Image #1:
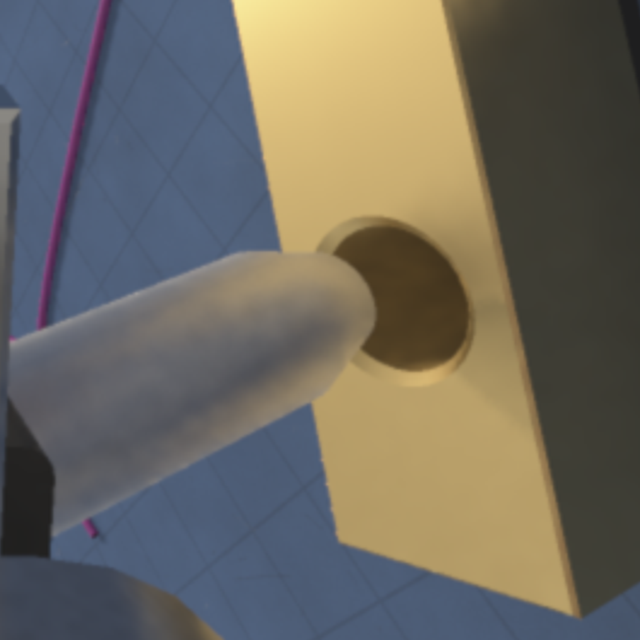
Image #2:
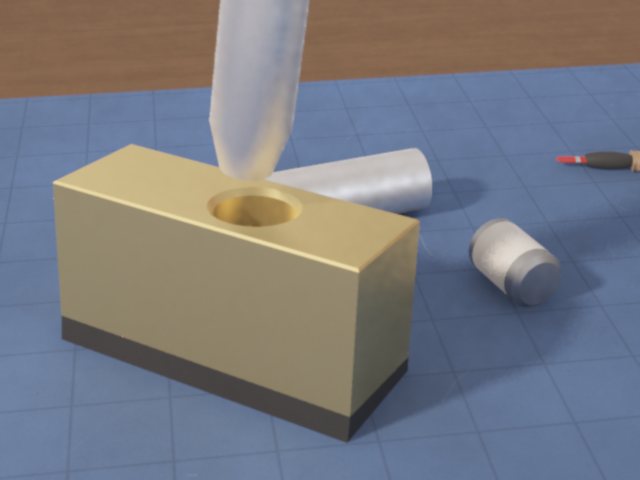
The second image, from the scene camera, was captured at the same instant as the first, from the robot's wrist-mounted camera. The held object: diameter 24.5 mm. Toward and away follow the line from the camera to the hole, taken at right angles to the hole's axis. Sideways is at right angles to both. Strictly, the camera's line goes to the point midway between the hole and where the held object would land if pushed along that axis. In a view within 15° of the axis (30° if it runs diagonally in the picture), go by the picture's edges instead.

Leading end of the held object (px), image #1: x=328, y=299
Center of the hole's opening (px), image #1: x=385, y=300
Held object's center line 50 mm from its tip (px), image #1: x=99, y=402
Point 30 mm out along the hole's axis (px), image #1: x=260, y=337
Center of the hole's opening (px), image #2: x=254, y=206
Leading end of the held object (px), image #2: x=246, y=168
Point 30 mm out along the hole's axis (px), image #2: x=256, y=113
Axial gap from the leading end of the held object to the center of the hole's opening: 12.1 mm
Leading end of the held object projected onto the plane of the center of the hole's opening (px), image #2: x=245, y=205
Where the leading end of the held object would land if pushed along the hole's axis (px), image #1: x=376, y=285
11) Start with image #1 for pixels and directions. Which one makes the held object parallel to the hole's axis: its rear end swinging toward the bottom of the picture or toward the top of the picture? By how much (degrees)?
Up, 5.7°
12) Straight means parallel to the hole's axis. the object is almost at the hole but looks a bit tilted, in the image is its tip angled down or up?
its tip is angled up.
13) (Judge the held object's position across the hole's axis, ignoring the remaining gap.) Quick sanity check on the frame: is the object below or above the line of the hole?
Above
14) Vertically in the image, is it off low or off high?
High
